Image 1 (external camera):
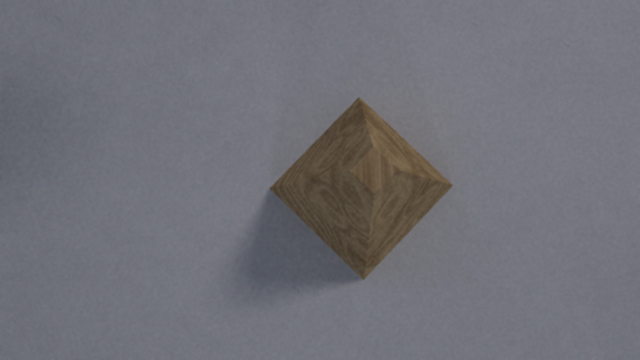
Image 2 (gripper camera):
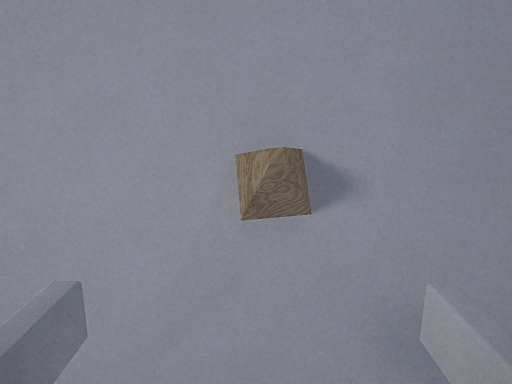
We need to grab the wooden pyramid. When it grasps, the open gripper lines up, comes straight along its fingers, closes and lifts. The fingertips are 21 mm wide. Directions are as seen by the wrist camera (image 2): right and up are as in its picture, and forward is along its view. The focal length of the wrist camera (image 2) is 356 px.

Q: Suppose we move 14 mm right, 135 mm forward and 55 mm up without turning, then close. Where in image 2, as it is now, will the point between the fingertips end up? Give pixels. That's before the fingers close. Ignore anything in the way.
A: (274, 166)

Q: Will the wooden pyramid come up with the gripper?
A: Yes.

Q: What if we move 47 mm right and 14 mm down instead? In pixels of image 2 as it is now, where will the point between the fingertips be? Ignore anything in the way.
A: (402, 351)

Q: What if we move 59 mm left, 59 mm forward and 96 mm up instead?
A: (133, 71)

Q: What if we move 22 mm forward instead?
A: (254, 291)

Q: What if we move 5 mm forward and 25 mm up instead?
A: (253, 231)
